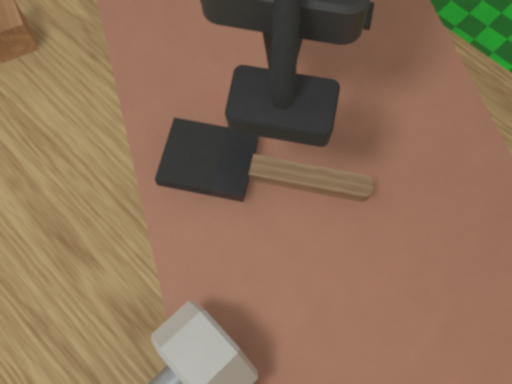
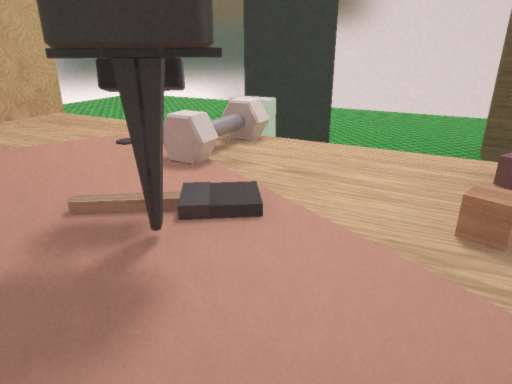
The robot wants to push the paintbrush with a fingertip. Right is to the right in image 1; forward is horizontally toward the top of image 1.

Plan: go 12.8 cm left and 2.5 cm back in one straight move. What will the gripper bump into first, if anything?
The paintbrush
